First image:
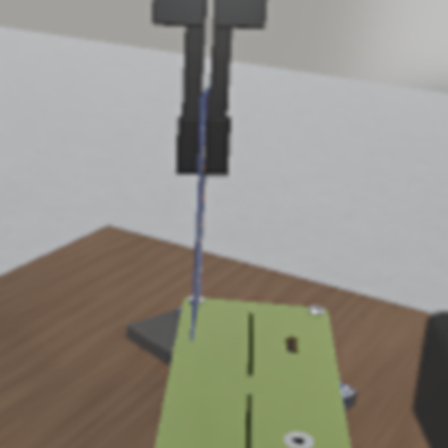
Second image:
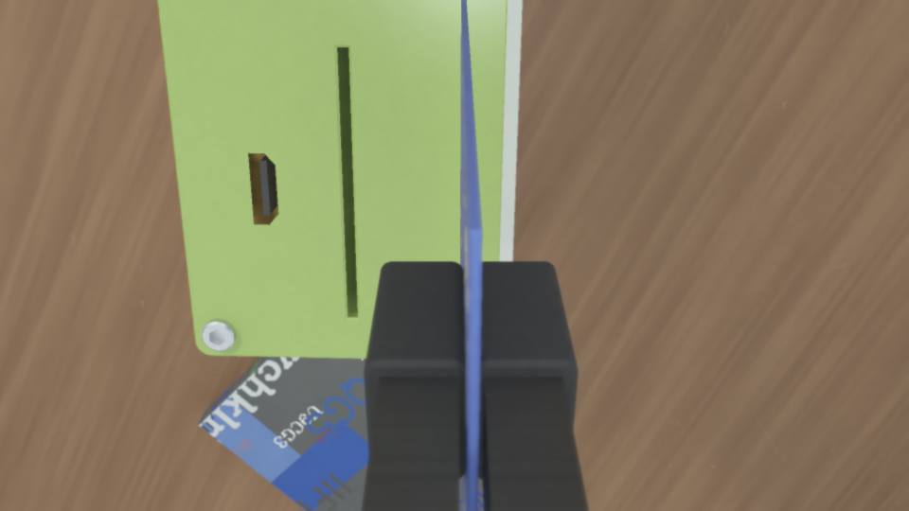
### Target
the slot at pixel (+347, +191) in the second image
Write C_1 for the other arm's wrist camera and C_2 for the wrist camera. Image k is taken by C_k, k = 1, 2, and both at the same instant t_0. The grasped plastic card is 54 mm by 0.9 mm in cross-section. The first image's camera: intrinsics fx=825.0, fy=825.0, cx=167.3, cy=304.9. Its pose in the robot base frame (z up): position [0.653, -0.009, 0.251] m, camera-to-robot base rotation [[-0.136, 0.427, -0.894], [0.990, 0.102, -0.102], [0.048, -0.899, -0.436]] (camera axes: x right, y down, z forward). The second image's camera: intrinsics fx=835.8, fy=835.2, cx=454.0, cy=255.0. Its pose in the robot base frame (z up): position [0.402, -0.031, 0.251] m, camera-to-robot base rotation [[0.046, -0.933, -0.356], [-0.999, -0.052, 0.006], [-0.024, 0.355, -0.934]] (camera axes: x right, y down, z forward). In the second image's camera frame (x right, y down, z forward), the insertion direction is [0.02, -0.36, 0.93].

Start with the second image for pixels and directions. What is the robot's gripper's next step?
Tilt the grasped plastic card's tail end 3° left and 6° to the near side, pivoting on its tip. Move the grasped plastic card 18.5 mm left and 17.2 mm to the far side. Then slide it straight in.
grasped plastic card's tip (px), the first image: (195, 316)
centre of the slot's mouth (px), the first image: (250, 341)
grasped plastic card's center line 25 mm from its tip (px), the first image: (198, 254)
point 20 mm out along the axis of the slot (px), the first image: (255, 296)
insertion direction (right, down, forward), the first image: [-0.05, 0.90, 0.44]
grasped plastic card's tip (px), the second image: (463, 156)
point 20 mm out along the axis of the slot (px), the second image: (331, 223)
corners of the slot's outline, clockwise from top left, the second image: (336, 48), (348, 48), (357, 317), (347, 317)
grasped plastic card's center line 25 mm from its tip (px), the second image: (464, 216)
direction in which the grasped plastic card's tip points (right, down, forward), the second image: [0.00, -0.46, 0.89]
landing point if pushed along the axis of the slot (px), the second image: (464, 138)
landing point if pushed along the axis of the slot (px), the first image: (193, 348)
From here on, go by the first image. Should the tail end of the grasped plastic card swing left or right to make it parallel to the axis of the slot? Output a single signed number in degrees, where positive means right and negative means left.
1
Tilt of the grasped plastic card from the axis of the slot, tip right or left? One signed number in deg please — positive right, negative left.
1
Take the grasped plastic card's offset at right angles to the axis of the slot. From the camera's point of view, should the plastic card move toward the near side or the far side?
Toward the far side.
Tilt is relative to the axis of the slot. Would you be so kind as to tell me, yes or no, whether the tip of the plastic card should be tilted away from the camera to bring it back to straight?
Yes
